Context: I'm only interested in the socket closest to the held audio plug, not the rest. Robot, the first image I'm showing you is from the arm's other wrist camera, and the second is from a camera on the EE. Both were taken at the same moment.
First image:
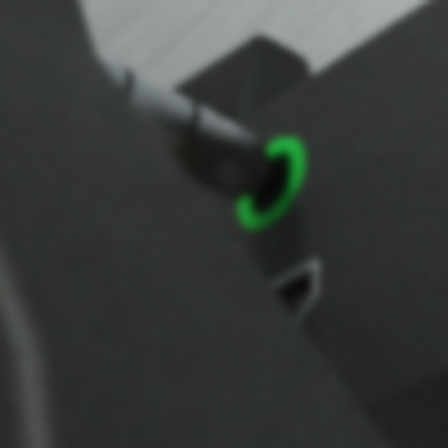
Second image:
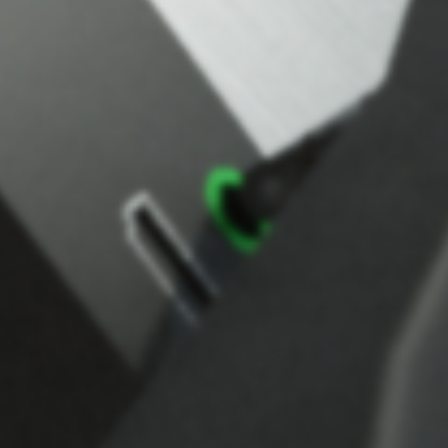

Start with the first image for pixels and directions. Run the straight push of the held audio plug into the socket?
Yes. It's lined up and straight, so push it straight in.
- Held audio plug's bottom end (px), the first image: (255, 174)
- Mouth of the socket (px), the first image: (271, 182)
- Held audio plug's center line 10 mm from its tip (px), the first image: (170, 129)
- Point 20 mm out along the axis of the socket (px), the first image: (99, 91)
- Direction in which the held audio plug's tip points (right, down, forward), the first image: [0.84, 0.45, 0.30]
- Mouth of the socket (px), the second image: (240, 210)
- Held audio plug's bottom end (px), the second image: (254, 202)
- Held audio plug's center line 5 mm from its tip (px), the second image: (291, 178)
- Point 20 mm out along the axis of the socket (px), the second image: (393, 113)
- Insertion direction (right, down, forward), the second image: [-0.79, 0.51, 0.34]
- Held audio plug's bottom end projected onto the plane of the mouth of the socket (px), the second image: (240, 211)
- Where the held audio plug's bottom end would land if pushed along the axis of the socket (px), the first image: (271, 183)
